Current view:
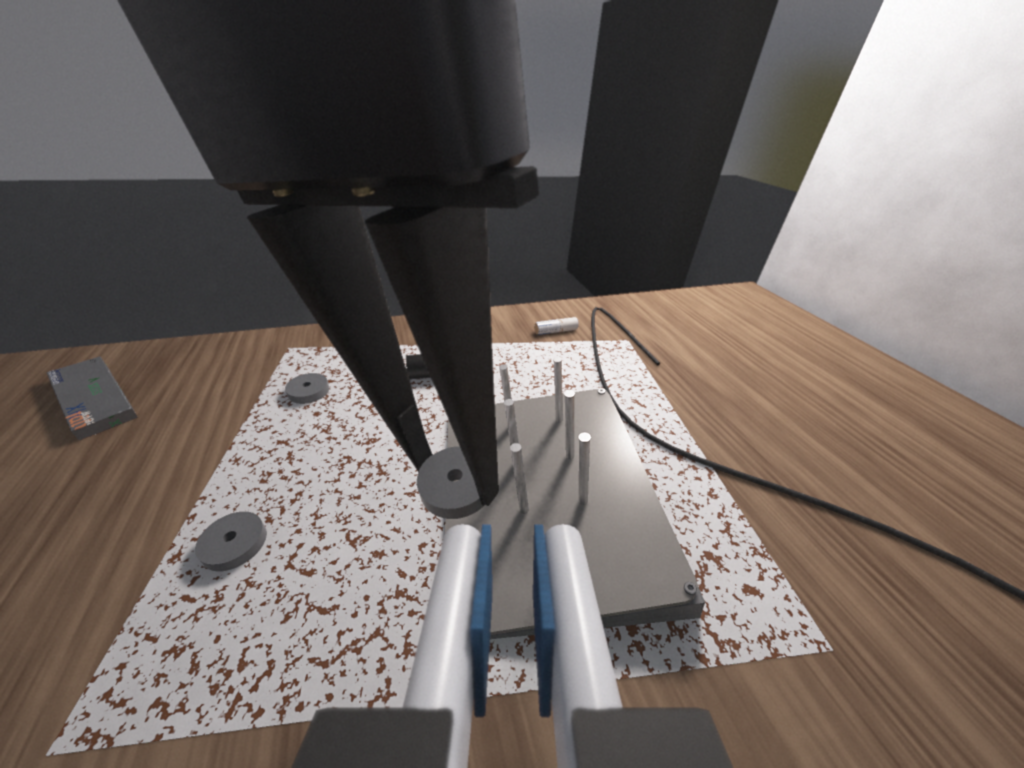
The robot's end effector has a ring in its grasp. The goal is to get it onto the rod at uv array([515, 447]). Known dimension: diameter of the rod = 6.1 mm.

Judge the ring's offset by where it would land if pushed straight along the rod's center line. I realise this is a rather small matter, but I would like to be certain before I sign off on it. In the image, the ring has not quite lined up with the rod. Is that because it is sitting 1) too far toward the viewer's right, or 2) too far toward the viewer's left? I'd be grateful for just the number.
2
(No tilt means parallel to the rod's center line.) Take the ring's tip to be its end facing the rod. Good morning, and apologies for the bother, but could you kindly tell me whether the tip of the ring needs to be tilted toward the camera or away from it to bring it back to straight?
Toward
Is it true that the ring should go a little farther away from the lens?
Yes
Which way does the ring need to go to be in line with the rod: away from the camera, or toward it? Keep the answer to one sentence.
It needs to go away from the camera.
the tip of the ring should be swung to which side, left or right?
right
